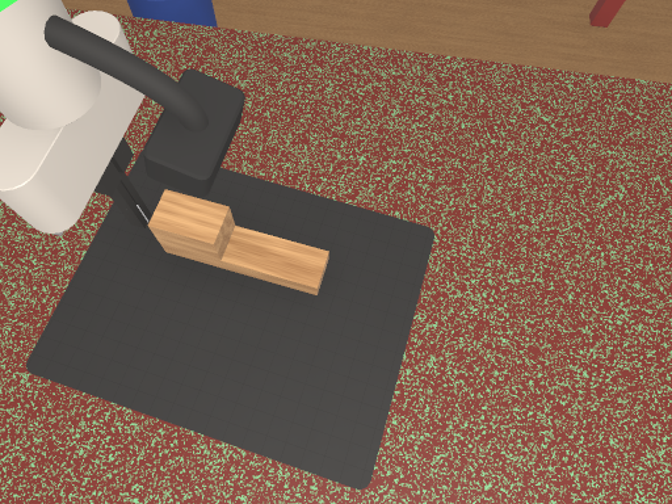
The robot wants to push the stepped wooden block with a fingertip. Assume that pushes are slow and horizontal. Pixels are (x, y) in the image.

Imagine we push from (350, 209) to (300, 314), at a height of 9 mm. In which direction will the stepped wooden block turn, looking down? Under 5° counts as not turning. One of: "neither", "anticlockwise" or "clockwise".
clockwise
